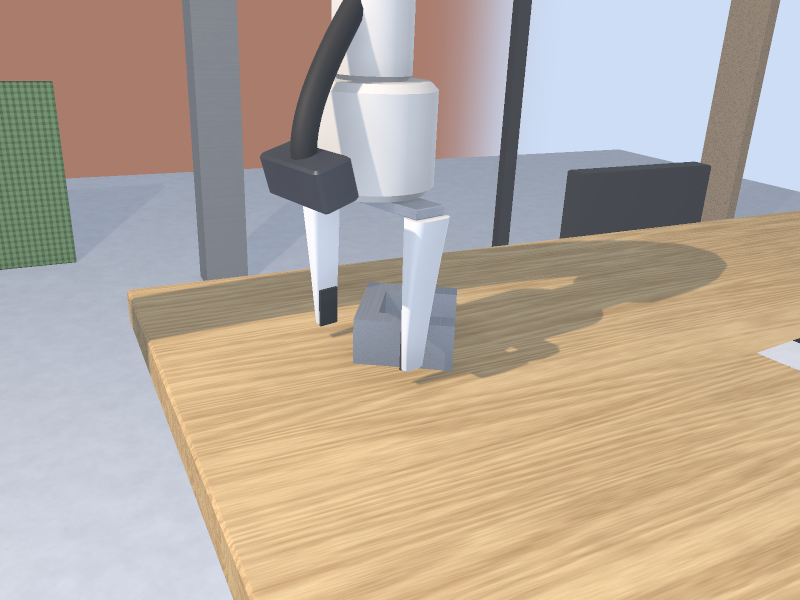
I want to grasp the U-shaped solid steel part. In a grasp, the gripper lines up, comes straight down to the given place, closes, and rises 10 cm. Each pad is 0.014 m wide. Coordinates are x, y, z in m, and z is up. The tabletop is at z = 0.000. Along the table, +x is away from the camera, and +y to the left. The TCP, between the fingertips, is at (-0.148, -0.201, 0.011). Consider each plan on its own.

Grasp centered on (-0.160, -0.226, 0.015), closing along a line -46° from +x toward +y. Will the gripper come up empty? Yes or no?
No

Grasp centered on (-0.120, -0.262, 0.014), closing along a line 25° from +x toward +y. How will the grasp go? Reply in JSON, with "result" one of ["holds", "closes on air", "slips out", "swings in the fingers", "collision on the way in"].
{"result": "swings in the fingers"}

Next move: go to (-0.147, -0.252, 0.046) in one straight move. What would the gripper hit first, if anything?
The U-shaped solid steel part

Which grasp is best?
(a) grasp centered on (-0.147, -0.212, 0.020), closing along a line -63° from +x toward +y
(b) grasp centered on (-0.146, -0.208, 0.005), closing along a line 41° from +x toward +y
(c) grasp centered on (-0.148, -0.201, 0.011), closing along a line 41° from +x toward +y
(a)
